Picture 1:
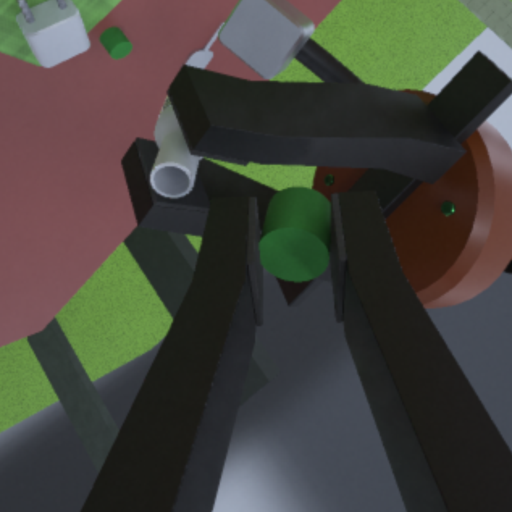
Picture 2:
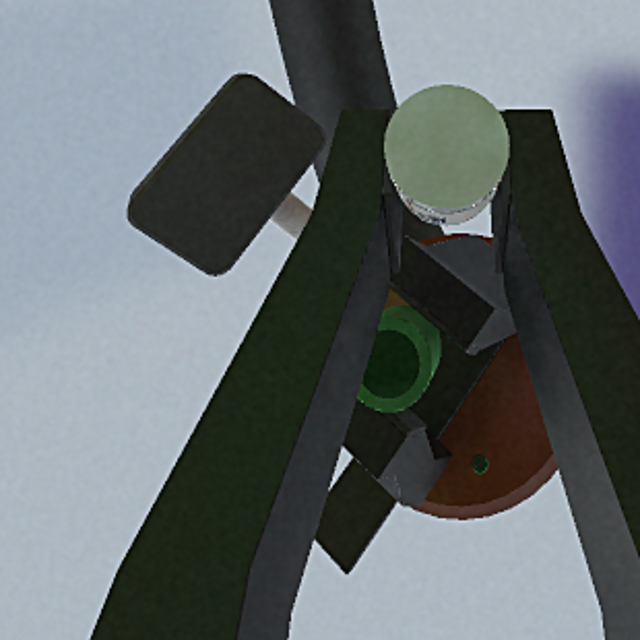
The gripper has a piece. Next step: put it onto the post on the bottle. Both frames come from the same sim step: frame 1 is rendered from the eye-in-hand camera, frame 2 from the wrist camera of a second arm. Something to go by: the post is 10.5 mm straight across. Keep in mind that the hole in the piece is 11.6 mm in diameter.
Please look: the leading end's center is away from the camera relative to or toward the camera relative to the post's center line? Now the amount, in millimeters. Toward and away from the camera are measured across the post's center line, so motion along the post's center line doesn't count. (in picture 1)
away, 5 mm

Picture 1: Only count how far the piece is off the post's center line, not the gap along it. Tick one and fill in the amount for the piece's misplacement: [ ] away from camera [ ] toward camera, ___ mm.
Away from camera, 5 mm

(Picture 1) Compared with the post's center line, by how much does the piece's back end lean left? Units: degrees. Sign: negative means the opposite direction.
9

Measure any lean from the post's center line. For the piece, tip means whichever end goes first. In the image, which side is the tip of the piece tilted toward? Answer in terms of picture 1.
Right

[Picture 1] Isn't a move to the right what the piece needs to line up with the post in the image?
No

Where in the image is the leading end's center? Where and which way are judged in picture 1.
(300, 212)

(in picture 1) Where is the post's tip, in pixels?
(171, 180)

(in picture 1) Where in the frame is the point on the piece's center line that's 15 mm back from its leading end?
(293, 254)

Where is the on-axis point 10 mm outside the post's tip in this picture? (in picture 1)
(163, 207)

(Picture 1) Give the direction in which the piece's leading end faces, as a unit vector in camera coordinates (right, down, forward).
[0.13, -0.50, 0.85]

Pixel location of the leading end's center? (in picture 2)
(388, 363)

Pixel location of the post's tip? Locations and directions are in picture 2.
(446, 192)

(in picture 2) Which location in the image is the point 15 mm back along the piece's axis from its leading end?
(401, 347)

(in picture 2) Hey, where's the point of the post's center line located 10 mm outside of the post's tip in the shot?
(446, 199)

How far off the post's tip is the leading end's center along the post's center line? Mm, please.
1 mm

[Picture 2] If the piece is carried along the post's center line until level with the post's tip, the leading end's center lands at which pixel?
(387, 364)

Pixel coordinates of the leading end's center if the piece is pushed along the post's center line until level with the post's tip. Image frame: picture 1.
(300, 208)
